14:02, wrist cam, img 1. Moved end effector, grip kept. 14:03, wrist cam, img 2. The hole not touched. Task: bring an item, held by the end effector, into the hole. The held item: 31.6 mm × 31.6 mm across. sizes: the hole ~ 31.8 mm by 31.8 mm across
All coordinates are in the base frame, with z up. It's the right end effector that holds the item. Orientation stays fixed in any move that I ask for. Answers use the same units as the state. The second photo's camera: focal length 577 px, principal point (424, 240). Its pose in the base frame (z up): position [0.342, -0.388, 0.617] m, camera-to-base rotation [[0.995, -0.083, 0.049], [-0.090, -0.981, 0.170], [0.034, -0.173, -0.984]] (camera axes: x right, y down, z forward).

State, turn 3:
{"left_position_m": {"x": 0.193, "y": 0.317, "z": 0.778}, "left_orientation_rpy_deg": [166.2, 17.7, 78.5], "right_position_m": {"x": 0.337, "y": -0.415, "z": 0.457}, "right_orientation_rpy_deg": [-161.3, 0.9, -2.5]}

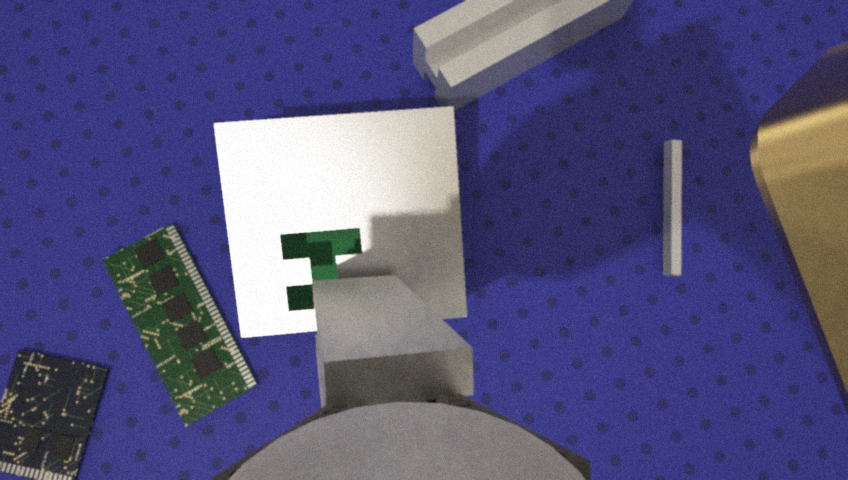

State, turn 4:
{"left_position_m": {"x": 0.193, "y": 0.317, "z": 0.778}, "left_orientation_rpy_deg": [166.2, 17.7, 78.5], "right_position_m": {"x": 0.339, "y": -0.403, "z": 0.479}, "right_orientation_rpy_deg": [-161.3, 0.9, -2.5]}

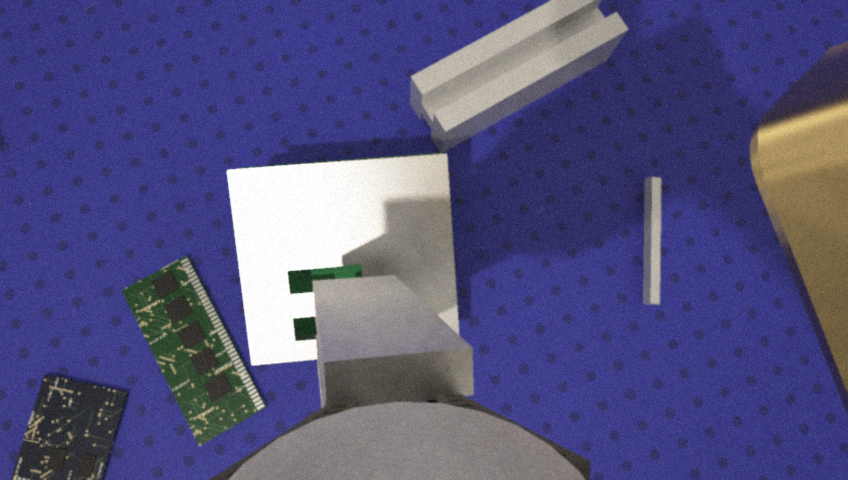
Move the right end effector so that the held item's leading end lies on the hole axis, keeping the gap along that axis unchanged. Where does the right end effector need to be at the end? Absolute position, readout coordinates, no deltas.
{"x": 0.325, "y": -0.403, "z": 0.479}
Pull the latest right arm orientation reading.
[-161.3, 0.9, -2.5]
